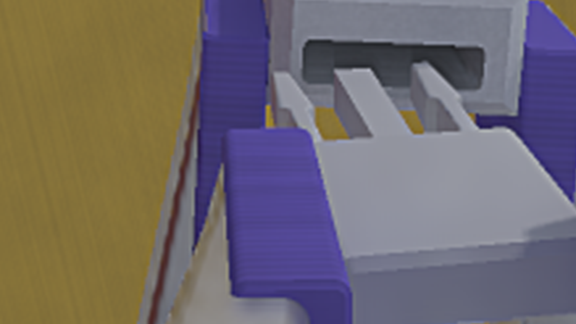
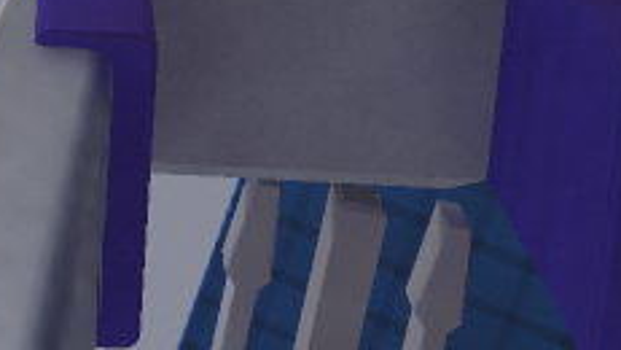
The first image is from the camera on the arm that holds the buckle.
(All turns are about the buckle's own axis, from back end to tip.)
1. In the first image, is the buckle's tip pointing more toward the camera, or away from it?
away
